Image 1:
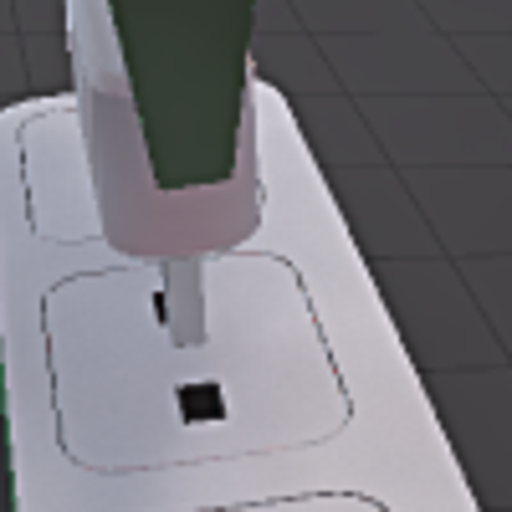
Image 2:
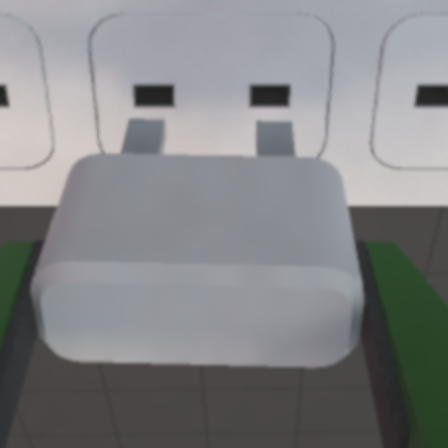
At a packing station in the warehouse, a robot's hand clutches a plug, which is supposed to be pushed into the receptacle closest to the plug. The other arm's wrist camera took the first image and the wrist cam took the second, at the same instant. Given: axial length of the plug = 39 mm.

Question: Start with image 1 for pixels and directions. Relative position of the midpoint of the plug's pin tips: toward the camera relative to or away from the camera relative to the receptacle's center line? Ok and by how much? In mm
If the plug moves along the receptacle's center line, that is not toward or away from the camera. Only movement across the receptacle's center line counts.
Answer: 0 mm
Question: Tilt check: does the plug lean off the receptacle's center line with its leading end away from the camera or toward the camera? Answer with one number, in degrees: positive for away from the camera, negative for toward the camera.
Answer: 2
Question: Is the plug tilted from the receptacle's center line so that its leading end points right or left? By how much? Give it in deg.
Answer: 0 deg
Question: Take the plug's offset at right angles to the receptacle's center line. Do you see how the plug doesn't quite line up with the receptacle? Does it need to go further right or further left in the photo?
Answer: It needs to go further right.
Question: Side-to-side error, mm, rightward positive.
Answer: -1 mm
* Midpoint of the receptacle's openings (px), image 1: (187,352)
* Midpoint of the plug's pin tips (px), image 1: (172,282)
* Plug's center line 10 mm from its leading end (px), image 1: (167,216)
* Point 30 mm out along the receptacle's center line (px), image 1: (172,149)
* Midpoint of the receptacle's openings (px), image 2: (211,96)
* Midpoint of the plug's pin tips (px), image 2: (210,127)
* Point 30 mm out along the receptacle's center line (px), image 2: (208,213)
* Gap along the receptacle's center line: 11 mm
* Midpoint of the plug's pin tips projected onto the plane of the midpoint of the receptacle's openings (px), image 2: (211,90)
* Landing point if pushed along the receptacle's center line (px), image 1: (178,353)
